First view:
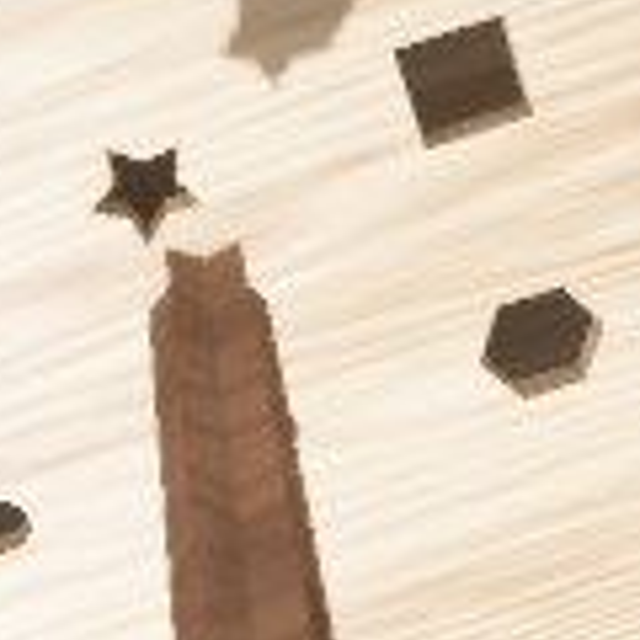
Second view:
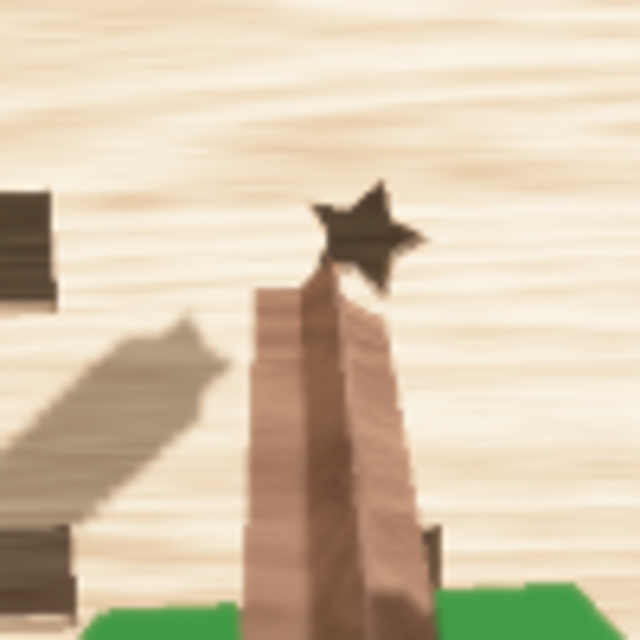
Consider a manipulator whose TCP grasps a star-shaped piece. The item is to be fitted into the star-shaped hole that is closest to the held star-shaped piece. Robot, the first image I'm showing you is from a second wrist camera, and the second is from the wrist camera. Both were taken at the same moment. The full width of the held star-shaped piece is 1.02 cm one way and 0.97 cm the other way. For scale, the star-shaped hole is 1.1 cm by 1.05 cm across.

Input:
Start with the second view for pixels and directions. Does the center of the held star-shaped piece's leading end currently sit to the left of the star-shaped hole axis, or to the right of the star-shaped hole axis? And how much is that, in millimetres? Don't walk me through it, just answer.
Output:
5 mm left
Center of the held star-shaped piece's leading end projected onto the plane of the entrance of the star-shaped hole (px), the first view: [190, 176]
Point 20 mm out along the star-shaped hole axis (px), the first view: [153, 287]
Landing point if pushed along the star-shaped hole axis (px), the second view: [309, 242]
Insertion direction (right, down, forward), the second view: [0.01, -0.38, 0.92]
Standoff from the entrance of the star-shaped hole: 23 mm
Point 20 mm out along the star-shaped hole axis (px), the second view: [373, 308]
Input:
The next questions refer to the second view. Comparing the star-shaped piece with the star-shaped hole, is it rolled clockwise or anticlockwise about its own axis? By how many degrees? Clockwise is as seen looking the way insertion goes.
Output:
2 degrees anticlockwise
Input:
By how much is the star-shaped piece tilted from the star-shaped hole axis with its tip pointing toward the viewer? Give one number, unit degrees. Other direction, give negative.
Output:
0
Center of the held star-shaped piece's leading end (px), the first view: [206, 288]
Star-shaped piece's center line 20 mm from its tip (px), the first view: [223, 413]
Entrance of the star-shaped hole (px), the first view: [145, 192]
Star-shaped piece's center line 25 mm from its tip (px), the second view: [321, 438]
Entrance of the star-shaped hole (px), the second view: [362, 242]
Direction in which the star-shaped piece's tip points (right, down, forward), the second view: [0.01, -0.38, 0.92]
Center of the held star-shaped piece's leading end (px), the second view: [314, 322]
